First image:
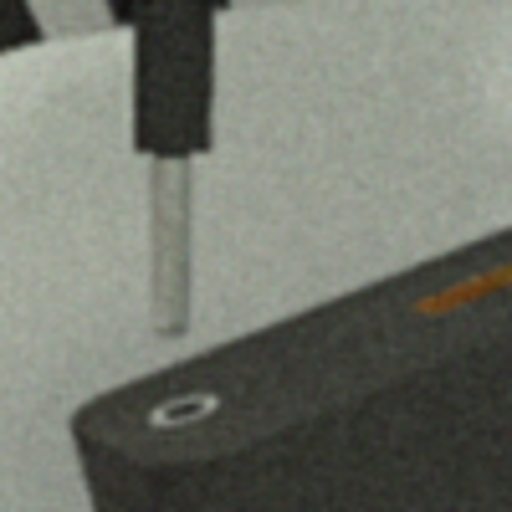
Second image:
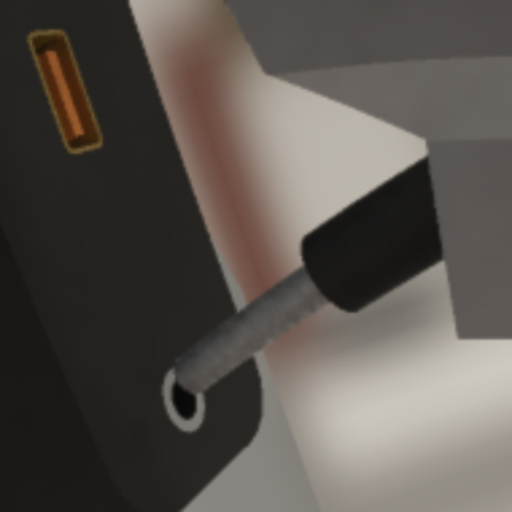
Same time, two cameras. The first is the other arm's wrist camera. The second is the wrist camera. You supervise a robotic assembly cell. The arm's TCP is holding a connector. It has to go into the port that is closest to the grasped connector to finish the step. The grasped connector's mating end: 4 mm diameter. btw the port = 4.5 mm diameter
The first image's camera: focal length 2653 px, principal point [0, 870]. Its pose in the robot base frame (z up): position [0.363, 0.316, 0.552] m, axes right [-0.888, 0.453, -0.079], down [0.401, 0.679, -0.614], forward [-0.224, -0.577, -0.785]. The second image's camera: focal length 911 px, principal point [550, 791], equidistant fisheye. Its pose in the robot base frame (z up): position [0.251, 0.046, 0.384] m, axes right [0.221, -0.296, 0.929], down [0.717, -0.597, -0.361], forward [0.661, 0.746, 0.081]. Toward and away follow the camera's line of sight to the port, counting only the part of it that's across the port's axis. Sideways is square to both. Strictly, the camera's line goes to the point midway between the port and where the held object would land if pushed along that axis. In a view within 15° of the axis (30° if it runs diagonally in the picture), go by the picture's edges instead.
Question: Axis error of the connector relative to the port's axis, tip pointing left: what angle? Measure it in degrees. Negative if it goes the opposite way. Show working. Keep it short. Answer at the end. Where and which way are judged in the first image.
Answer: Tip at [170, 333]
30 mm back along its center line: [174, 24]
If it were straight, that would be at [93, 40]
The difference has a component of 82.7 px right
At about 10.39 px/mm, that's 82.7 / 10.39 = 8.0 mm
Its tail end leans asin(8.0 / 30) = 15° that way, so its tip points left
Final answer: 15
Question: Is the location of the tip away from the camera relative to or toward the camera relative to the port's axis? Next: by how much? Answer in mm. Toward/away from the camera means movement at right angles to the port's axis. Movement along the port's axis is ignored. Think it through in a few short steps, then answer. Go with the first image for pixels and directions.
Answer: The first image: tip at [170, 333], port at [184, 410]
The second image: tip at [185, 378], port at [184, 399]
Let g be the gap along the axis, d the offset away from the first image's camera, and s the offset to the right in the first image
s ≈ 0.6 mm
In the first image it looks 7.8 mm out along the axis: 0.95 g + 0.31 d = 7.8
In the second image it looks 0.7 mm out along the axis: 0.83 g - 0.56 d + 0.09 s = 0.7
Solving: g = 5.8 mm, d = 7.4 mm
Final answer: Away, 7.4 mm
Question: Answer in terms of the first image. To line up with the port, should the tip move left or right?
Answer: Left
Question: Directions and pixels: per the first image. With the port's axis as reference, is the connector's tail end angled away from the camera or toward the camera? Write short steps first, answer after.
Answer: If it were straight, the connector would be seen about 74° from end-on
It's seen about 81° from end-on
Its tail end leans 81 - 74 = 7° away from the camera, so its tip points toward the camera
Final answer: Away
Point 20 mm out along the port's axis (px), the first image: [133, 217]
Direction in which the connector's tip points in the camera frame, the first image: [0.01, 0.94, 0.34]
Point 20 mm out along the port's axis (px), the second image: [359, 348]
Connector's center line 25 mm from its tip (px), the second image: [401, 228]
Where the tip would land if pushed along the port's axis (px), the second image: [137, 395]
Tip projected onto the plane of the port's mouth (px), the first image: [184, 387]
